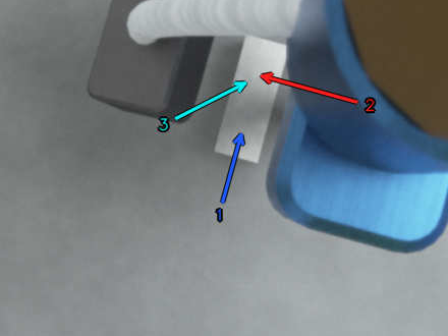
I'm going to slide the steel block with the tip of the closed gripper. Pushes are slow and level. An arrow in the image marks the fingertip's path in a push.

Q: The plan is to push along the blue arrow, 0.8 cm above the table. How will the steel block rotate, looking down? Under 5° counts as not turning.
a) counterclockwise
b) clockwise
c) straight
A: c
